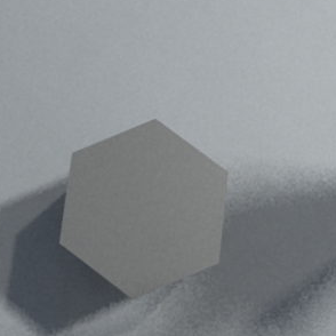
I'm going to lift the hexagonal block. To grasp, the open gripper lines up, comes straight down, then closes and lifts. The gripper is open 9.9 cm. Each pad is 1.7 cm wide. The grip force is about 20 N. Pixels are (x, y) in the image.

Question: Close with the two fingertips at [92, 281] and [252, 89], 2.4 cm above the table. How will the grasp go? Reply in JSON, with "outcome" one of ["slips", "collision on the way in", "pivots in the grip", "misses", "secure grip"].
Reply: {"outcome": "secure grip"}
